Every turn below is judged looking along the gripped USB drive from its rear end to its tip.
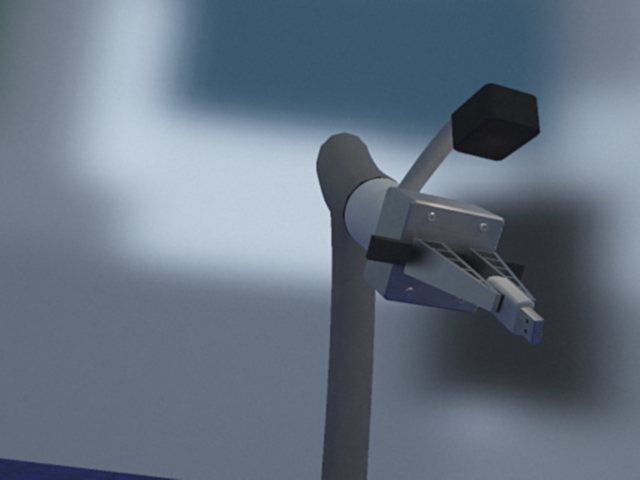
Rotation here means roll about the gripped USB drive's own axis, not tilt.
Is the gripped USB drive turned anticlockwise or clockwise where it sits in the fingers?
Clockwise
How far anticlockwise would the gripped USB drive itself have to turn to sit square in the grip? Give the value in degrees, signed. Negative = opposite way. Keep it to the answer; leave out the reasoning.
+16
